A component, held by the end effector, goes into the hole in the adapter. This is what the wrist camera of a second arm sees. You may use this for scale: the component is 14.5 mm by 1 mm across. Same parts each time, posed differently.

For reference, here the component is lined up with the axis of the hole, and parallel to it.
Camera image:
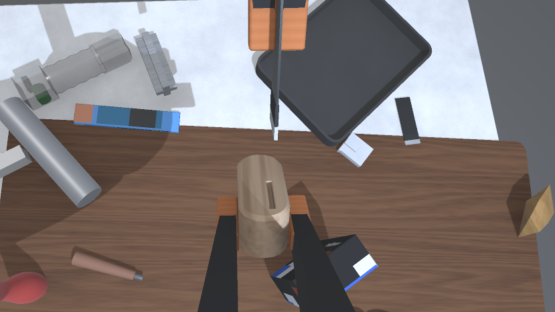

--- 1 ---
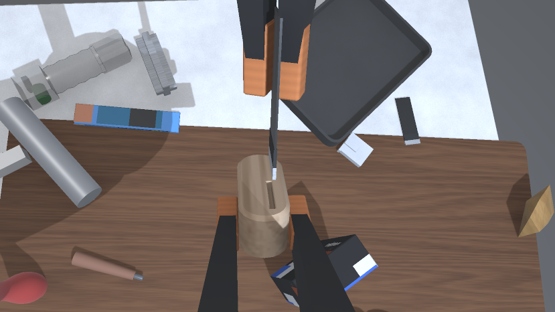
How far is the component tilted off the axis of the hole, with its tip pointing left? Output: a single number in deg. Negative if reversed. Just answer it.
0
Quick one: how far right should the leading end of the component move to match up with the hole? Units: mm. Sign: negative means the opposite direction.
-0.1
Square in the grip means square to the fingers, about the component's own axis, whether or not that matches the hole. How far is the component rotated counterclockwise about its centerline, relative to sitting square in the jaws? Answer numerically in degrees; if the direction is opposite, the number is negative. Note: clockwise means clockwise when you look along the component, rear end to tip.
22
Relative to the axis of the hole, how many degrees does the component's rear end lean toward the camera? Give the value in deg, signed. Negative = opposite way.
0

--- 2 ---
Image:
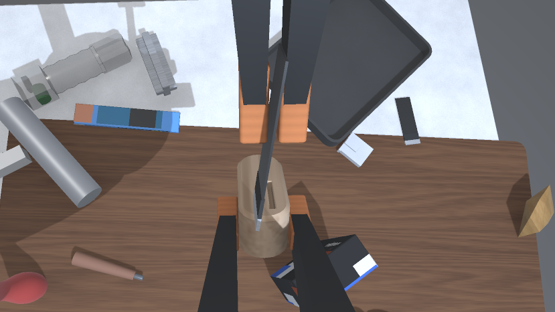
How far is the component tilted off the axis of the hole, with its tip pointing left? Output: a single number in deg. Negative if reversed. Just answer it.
7
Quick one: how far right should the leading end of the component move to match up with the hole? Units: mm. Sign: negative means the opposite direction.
4.3
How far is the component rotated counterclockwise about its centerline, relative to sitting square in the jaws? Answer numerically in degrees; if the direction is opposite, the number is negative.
0
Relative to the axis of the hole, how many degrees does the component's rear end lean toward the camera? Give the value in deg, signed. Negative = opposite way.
-1

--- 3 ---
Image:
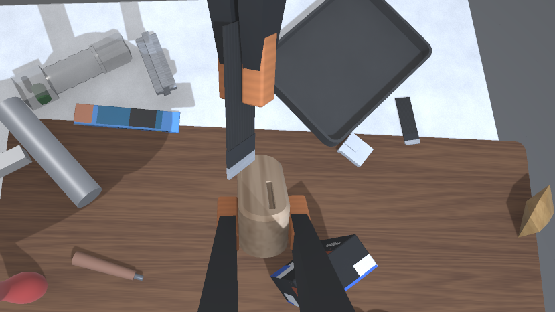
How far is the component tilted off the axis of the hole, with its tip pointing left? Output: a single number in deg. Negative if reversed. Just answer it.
0
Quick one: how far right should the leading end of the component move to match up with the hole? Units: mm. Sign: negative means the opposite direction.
9.6
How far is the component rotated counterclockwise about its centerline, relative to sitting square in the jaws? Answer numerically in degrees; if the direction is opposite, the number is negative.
-3
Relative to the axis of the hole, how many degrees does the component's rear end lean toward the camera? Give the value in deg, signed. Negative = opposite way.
1

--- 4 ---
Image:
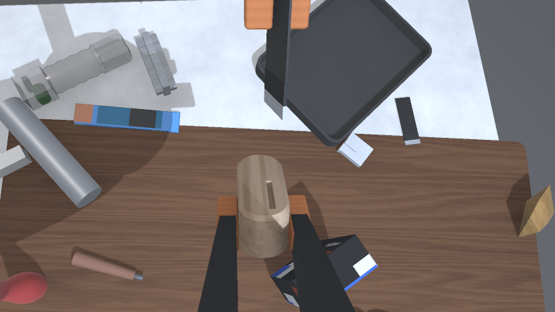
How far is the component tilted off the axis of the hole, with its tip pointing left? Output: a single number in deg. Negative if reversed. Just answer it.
0
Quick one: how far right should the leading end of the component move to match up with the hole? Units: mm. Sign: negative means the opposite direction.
0.0
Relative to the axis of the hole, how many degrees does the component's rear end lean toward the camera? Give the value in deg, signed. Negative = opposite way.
0

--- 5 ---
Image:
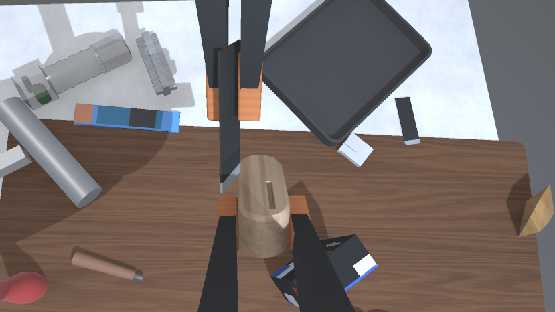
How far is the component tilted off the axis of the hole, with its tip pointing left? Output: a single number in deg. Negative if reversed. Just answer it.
1
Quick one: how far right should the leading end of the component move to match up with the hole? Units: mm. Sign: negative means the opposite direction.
13.5
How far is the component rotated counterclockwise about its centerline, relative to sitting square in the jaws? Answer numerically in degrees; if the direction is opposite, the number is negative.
-21
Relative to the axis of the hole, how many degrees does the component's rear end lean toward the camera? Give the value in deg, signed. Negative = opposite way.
-1

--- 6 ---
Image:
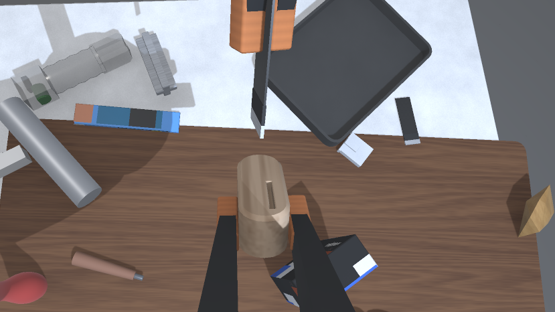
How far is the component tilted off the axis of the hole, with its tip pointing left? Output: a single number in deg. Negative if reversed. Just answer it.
3
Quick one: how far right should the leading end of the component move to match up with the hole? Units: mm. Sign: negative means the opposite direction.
5.0
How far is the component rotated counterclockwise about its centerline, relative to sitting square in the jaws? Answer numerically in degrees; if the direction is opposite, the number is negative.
-18
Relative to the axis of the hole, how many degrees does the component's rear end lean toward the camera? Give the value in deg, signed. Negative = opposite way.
0

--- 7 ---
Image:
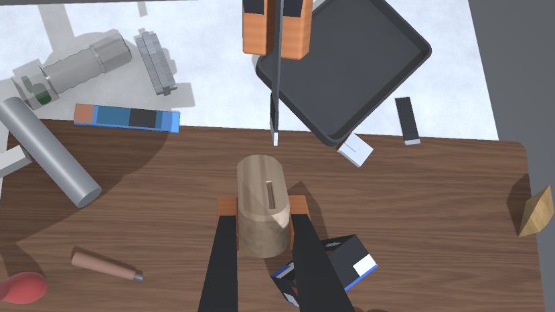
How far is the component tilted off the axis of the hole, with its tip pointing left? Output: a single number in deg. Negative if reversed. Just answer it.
0
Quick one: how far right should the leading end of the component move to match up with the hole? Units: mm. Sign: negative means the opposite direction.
0.0
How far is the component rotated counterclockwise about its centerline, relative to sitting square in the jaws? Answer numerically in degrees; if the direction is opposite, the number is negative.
25
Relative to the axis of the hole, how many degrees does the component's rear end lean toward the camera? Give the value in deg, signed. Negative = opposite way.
0
